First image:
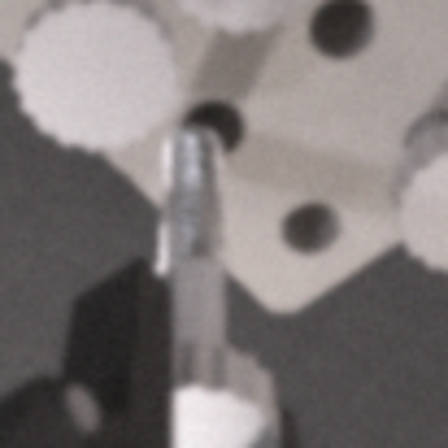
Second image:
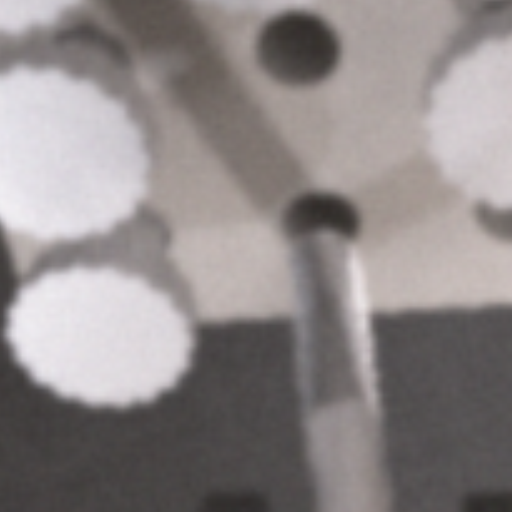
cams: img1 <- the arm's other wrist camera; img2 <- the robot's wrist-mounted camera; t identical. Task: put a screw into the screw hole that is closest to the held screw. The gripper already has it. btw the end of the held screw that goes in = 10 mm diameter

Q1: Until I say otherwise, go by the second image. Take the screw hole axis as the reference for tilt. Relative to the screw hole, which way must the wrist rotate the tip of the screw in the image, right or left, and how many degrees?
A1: Right, 8 degrees
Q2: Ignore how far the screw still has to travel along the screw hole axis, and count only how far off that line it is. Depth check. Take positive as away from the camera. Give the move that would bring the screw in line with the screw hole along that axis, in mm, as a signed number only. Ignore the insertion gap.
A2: -4.2
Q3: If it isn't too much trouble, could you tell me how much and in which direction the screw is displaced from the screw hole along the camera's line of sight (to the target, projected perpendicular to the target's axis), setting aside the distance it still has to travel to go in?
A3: 4.2 mm away from the camera
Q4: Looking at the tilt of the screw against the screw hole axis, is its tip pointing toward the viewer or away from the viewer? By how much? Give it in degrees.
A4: 8 deg toward
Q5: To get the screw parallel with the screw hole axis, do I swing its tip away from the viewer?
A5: yes
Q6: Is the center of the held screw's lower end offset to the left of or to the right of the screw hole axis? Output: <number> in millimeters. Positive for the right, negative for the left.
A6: 0.4
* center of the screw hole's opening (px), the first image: [213, 129]
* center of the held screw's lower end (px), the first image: [194, 147]
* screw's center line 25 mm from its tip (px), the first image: [192, 248]
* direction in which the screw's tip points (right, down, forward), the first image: [0.04, -0.69, 0.73]
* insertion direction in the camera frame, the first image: [-0.01, -0.54, 0.84]
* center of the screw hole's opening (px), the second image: [321, 222]
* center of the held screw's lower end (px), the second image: [321, 254]
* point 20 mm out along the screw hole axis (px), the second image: [314, 307]
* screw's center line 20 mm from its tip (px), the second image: [333, 356]
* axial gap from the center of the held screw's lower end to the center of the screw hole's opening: 1.9 mm
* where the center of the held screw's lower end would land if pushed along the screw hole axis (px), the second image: [322, 246]
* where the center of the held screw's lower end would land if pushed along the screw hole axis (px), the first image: [193, 142]
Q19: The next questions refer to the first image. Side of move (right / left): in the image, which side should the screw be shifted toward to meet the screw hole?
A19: Right
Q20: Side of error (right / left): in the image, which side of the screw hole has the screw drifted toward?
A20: Left
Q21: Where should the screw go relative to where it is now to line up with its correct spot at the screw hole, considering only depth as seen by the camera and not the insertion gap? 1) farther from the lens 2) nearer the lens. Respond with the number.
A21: 2
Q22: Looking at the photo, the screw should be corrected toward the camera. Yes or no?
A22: Yes
